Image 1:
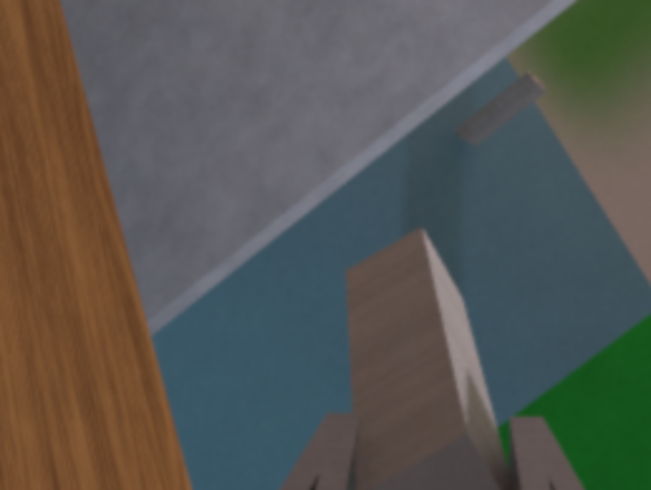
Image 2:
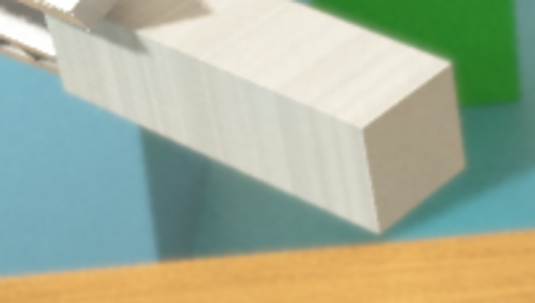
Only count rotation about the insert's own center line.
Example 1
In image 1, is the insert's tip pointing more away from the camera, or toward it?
away
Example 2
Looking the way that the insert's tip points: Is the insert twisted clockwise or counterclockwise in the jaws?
counterclockwise
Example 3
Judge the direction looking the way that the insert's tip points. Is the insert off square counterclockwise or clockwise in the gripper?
counterclockwise
